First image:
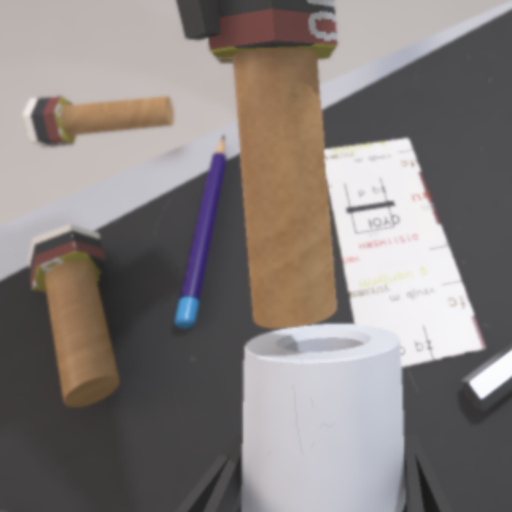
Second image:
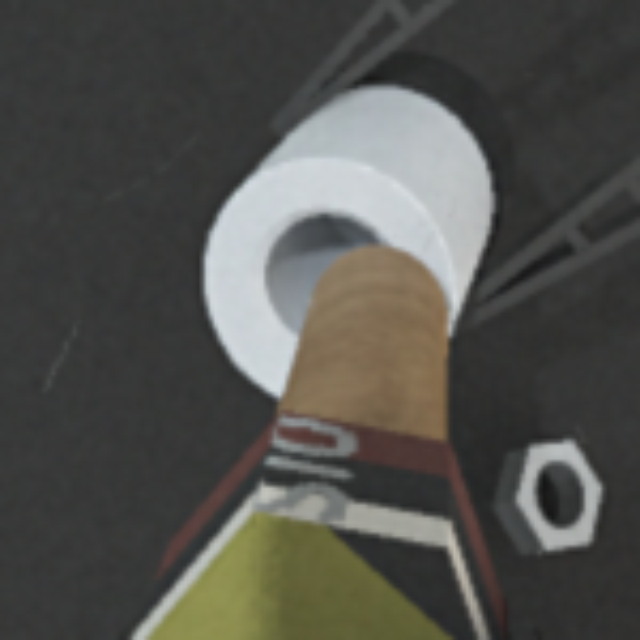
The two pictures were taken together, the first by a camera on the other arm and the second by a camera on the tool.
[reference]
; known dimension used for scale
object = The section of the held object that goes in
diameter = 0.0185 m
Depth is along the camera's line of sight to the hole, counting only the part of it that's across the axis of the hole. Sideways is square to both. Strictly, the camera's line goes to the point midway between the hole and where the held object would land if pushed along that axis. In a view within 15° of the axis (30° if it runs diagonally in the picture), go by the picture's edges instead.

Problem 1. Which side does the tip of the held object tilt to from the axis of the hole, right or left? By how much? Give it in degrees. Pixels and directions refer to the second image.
Left, 7 deg
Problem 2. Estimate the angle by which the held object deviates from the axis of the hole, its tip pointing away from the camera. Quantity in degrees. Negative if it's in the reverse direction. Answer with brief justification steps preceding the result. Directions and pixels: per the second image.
If it were straight, the held object would be seen about 29° from end-on
It's seen about 21° from end-on
Its tail end leans 29 - 21 = 8° toward the camera, so its tip points away from the camera
So: +8
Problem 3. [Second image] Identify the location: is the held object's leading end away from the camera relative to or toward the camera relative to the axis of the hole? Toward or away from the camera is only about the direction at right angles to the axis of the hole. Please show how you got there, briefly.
The second image: tip at (377, 316), hole at (327, 286)
The first image: tip at (295, 311), hole at (323, 339)
Let g be the gap along the axis, d the offset away from the second image's camera, and s the offset to the right in the second image
s ≈ 7.9 mm
In the second image it looks -0.6 mm out along the axis: 0.48 g + 0.87 d - 0.04 s = -0.6
In the first image it looks 6.2 mm out along the axis: 0.98 g + 0.21 d - 0.06 s = 6.2
Solving: g = 7.8 mm, d = -4.6 mm
So: Toward
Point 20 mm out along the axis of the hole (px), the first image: (323, 253)
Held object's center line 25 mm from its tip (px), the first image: (286, 201)
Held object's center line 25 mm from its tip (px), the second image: (364, 402)
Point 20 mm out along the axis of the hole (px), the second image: (283, 357)
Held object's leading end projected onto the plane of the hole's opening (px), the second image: (391, 290)
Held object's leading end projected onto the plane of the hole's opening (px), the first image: (295, 348)
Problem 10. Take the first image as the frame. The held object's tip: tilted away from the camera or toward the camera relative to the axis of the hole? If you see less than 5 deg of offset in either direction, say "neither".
Away
